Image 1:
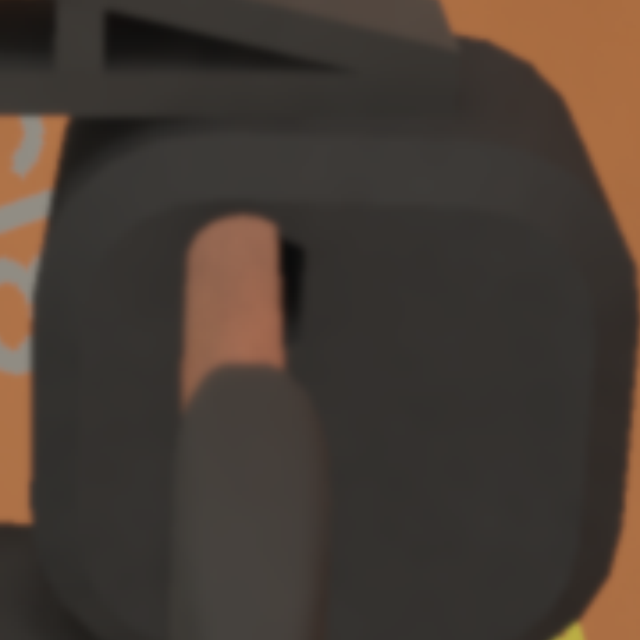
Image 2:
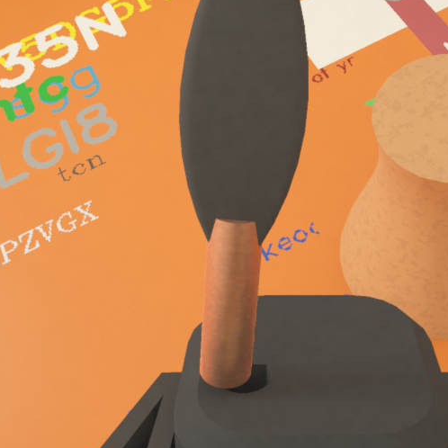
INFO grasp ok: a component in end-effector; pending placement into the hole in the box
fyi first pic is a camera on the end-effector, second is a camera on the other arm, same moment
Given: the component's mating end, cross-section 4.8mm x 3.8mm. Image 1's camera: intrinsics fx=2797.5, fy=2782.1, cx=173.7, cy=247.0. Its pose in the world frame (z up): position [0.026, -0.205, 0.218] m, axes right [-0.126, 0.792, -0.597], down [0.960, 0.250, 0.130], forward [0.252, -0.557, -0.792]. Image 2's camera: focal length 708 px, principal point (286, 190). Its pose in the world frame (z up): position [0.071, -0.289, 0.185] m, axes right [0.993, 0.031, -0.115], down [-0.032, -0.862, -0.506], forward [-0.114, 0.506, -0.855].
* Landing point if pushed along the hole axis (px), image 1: (241, 256)
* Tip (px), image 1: (242, 264)
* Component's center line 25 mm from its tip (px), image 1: (248, 557)
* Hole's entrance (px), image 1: (266, 293)
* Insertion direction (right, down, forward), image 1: [0.02, -0.32, 0.95]
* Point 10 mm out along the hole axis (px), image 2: (241, 285)
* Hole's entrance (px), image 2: (244, 375)
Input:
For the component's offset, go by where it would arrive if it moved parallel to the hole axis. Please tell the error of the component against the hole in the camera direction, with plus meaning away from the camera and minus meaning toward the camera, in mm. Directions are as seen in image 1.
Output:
-1.8 mm
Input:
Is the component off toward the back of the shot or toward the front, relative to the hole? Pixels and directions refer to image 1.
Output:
Toward the front
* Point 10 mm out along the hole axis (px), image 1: (270, 376)
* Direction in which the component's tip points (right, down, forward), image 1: [0.01, -0.41, 0.91]
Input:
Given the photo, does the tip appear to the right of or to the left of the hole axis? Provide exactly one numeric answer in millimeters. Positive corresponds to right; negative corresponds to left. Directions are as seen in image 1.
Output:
-1.0
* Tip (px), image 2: (225, 372)
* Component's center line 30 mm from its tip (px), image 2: (247, 57)
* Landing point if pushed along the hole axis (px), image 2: (225, 382)
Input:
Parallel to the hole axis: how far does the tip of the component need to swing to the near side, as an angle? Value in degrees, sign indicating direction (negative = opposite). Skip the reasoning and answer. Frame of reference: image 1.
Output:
-5
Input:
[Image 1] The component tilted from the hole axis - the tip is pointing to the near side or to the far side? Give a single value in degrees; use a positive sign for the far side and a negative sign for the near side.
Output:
-5
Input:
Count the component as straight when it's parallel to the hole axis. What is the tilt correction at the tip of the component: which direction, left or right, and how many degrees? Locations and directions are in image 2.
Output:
Right, 5°
